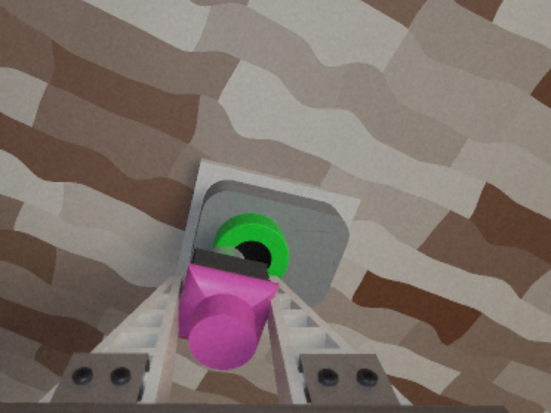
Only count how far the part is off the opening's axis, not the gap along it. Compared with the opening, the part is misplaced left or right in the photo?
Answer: Left
